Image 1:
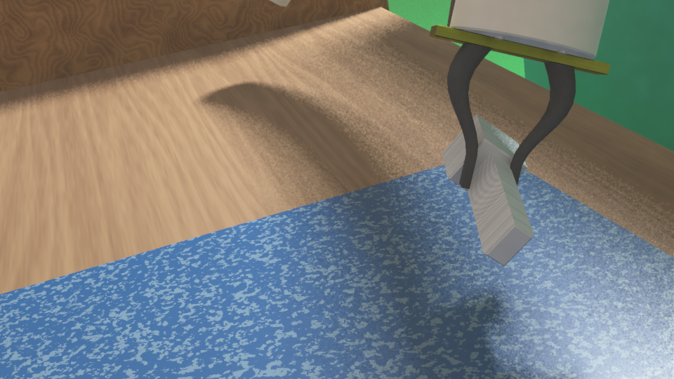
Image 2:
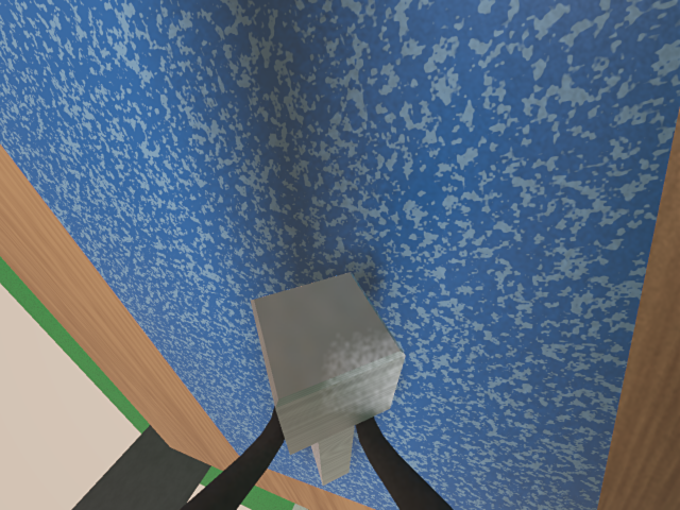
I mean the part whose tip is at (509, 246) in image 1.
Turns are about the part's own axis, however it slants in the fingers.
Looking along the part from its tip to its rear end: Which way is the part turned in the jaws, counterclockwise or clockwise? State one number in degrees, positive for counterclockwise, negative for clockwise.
-22
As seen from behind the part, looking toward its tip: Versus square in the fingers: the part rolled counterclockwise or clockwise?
counterclockwise
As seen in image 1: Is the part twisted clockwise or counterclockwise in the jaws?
clockwise
